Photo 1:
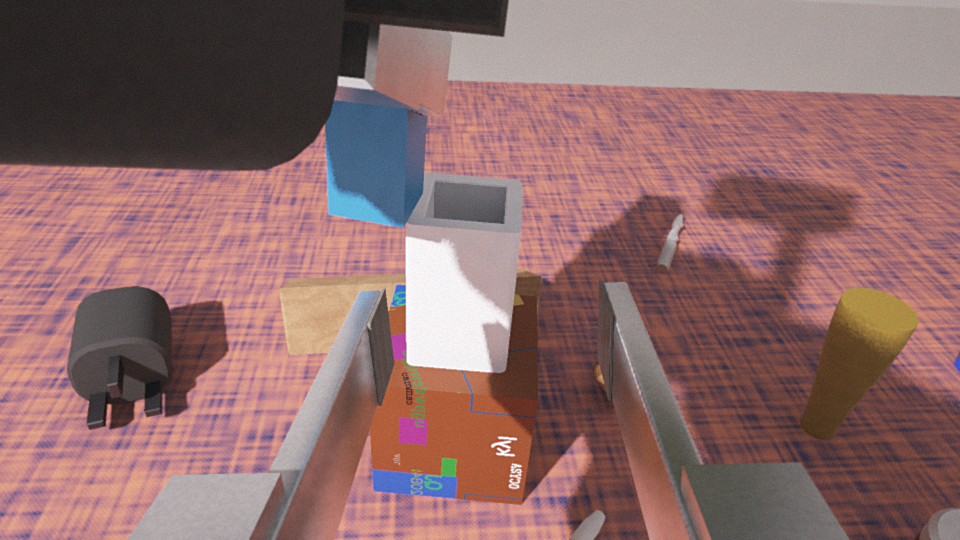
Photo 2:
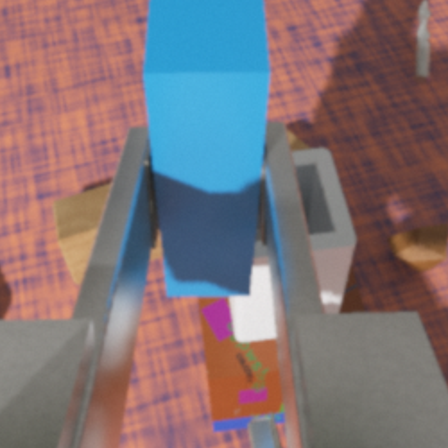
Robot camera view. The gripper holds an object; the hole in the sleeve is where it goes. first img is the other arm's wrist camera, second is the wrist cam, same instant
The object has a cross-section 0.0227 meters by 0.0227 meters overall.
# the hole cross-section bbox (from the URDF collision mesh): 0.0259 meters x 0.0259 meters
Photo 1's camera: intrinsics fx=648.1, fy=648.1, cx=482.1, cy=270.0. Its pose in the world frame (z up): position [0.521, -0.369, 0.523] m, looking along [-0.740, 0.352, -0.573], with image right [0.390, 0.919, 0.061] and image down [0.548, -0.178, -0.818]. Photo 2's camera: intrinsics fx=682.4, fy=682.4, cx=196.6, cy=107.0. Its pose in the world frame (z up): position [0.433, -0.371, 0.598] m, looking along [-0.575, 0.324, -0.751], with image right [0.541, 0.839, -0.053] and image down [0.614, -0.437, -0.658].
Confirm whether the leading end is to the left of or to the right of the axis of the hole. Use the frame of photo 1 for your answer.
Left
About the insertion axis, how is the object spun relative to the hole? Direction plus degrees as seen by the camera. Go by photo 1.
CW 6.7°
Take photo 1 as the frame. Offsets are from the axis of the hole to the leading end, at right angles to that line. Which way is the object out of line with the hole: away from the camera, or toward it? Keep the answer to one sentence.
It is out of line toward the camera.
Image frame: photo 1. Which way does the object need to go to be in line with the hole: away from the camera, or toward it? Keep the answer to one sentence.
It needs to go away from the camera.
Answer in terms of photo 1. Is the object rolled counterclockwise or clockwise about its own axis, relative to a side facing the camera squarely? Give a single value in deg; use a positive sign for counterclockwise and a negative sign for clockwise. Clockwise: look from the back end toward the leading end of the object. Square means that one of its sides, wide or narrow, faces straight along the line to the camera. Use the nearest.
-17.5
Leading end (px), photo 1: (377,203)
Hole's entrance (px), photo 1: (467,200)
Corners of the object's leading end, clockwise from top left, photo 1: (354,181), (423,193), (403,227), (328,214)
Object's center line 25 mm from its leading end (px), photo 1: (378,126)
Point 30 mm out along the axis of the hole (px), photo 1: (472,116)
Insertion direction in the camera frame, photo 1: [-0.06, 0.82, 0.57]
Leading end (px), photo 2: (208,259)
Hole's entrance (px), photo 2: (284,200)
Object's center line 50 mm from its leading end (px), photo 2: (207,148)
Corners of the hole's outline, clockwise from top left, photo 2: (237,172), (315,162), (334,230), (250,241)
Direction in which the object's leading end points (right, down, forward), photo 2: [0.02, 0.67, 0.74]
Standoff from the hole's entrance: 8 mm
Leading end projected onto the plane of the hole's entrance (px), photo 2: (209,273)
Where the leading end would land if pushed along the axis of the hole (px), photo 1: (378,226)
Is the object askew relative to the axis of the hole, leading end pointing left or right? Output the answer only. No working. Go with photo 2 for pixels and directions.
Left
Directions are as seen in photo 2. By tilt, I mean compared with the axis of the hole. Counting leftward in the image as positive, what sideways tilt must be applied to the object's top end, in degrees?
2.0°
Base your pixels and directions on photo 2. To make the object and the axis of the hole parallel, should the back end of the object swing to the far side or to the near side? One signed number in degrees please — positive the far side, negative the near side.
-1.0
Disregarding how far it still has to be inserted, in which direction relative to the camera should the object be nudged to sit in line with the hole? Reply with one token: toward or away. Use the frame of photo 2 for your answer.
away
